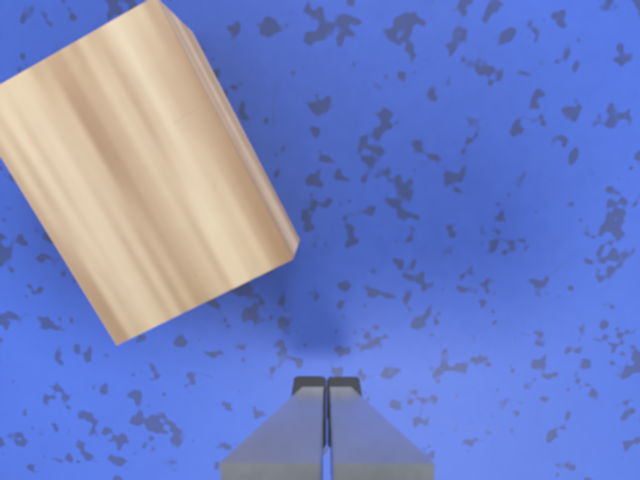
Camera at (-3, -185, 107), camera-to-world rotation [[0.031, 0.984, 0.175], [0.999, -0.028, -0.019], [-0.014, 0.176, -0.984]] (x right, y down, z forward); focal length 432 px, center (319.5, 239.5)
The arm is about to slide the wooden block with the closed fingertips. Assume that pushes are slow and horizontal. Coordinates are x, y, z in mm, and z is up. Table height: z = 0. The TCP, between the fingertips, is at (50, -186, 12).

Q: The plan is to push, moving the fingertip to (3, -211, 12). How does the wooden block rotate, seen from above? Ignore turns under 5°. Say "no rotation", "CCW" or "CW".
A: CCW

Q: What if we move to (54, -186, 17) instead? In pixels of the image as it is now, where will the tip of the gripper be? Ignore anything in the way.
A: (327, 413)

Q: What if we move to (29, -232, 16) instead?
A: (115, 313)

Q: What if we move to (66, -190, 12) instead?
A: (312, 450)

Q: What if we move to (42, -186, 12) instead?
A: (324, 356)

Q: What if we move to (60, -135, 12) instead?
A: (540, 423)
